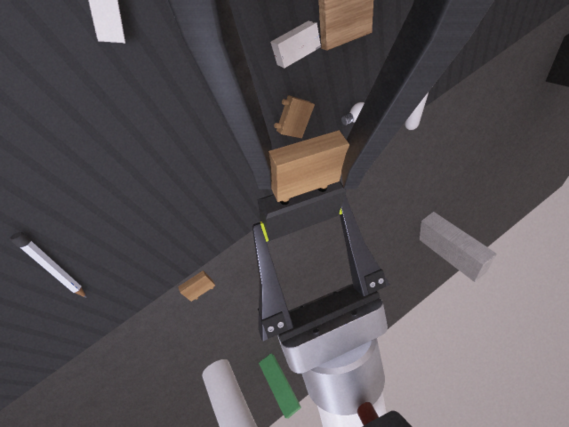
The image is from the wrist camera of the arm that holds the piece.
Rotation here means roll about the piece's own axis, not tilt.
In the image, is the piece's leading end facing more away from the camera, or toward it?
away
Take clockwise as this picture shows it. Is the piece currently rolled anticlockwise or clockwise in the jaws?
anticlockwise
